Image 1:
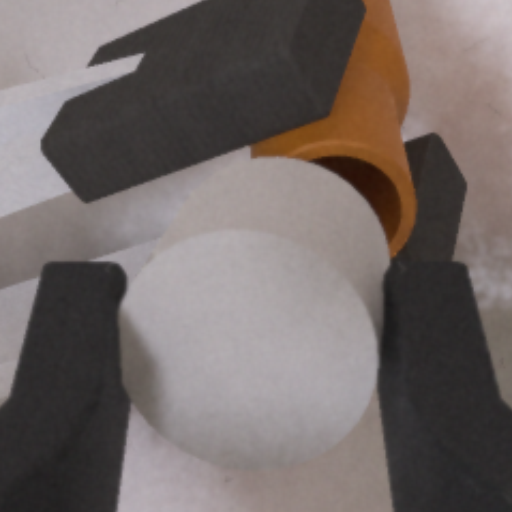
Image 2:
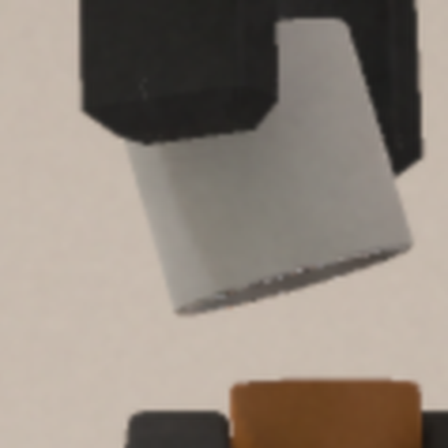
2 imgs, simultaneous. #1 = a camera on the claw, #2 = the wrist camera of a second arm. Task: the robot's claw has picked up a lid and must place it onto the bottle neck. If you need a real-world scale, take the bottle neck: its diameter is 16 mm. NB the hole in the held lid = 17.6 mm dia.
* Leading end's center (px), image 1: x=278, y=263
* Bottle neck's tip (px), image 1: x=333, y=215
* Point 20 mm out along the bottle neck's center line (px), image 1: x=349, y=343
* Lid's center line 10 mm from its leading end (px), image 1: x=261, y=307
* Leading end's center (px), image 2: x=295, y=282
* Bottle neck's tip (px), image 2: x=325, y=384
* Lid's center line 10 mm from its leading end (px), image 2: x=260, y=166
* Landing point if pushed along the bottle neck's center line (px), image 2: x=296, y=380
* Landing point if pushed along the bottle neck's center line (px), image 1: x=275, y=216

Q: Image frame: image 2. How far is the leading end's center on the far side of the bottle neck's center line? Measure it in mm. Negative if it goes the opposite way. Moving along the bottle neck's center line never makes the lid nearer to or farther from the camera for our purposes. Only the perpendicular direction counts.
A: -5.0

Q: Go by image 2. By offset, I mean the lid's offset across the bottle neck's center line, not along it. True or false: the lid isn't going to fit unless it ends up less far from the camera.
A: False

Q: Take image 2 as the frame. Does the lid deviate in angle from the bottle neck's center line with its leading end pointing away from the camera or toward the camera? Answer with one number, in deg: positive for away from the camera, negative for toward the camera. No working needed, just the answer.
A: 2.6

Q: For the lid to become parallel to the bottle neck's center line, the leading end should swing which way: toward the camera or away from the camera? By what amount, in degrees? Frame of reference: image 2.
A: Toward, 2.6°

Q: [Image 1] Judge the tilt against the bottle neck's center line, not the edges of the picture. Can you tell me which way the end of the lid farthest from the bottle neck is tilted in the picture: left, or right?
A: Left
